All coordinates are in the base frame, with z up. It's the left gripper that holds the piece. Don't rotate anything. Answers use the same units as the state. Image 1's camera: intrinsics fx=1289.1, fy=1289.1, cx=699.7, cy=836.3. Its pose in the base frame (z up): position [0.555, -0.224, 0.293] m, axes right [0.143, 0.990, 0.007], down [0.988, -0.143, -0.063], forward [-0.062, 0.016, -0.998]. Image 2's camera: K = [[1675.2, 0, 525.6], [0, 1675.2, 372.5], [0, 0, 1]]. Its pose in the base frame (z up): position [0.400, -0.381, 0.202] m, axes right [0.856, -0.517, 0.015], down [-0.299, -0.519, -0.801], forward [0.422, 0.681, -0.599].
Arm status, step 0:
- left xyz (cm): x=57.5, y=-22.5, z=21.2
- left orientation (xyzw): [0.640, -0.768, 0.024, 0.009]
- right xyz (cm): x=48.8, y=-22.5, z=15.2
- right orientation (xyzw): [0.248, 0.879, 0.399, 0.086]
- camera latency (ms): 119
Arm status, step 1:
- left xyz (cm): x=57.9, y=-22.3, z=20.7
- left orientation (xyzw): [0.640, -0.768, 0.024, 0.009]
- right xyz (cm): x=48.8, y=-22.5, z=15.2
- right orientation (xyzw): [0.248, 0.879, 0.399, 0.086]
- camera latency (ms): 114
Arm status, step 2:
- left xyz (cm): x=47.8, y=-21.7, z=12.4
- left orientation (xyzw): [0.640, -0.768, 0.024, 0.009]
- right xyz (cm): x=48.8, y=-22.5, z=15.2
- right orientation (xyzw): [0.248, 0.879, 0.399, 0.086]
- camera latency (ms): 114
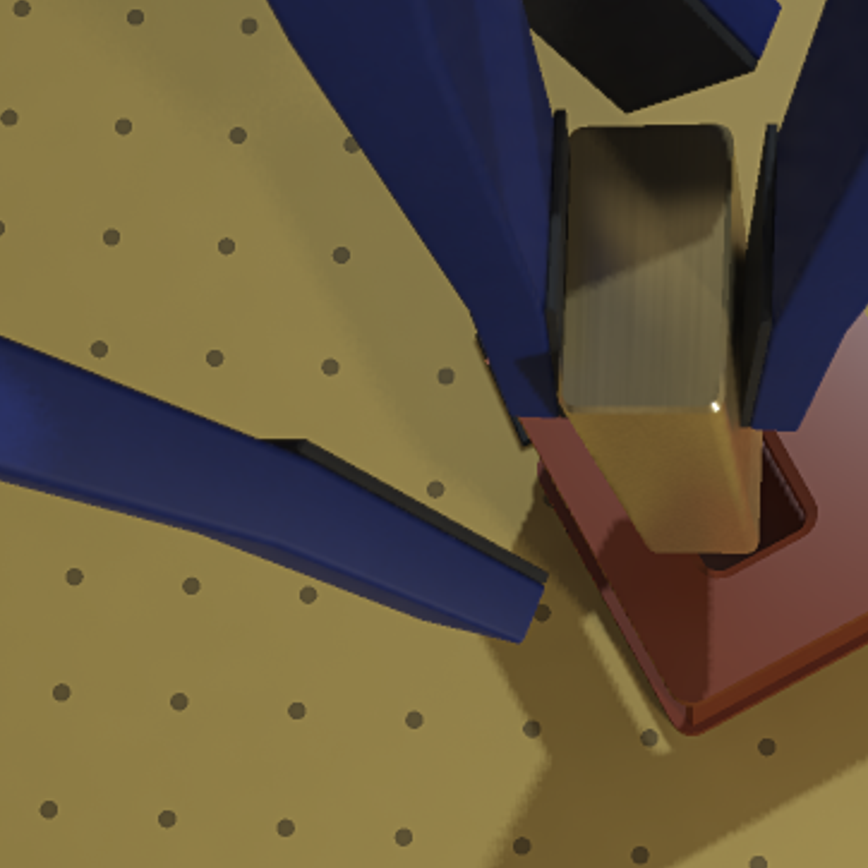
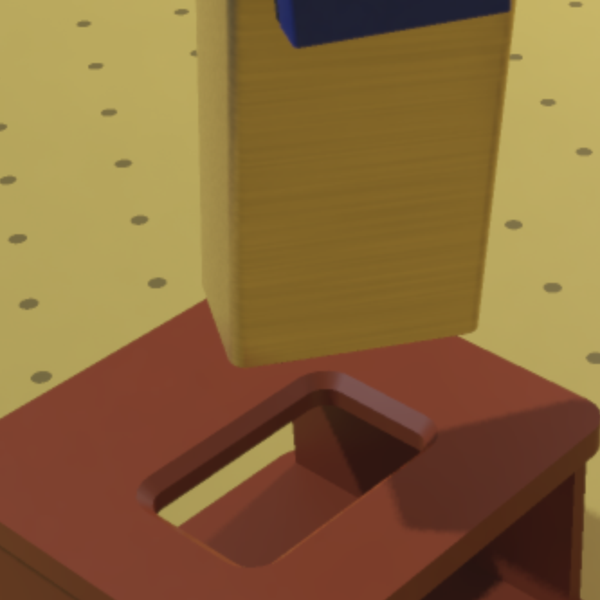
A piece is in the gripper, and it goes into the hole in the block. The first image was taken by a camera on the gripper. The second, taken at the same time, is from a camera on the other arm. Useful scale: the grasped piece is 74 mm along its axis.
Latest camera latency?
114 ms
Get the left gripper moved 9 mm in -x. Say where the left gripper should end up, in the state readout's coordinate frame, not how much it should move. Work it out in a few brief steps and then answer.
Now at x=47.8, y=-21.7, z=12.4
Move by x=-0.9, y=0.0, z=0.0
x: 47.8 - 0.9 = 46.9
y: -21.7 + 0.0 = -21.7
z: 12.4 + 0.0 = 12.4
Answer: x=46.9, y=-21.7, z=12.4
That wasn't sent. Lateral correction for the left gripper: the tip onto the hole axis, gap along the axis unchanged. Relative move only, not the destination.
x=-0.7, y=0.4, z=0.0
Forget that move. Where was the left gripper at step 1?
x=57.9, y=-22.3, z=20.7
